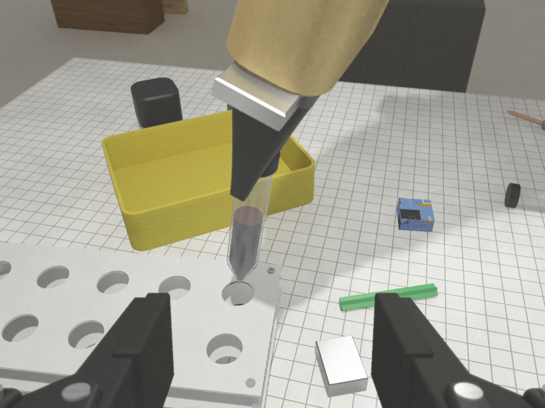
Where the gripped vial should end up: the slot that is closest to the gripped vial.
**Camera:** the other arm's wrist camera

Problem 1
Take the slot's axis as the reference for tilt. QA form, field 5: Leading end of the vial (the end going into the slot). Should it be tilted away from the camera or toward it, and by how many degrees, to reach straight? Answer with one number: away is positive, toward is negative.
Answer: -3°
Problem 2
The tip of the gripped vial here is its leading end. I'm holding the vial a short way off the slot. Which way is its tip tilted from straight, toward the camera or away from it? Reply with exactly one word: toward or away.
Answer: away
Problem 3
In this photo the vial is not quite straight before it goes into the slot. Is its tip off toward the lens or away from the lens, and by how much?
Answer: Away from the lens, 3°
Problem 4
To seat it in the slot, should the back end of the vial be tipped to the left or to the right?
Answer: left
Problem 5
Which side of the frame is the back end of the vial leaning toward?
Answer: Right
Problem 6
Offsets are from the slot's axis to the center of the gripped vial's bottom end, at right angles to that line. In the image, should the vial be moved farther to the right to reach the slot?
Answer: No
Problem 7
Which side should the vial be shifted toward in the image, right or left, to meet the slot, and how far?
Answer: Left, 2 mm
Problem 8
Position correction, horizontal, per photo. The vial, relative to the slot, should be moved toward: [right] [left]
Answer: Left
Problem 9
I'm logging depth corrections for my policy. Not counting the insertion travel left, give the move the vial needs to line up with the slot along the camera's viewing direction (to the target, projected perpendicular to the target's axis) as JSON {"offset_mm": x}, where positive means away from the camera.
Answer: {"offset_mm": 8}
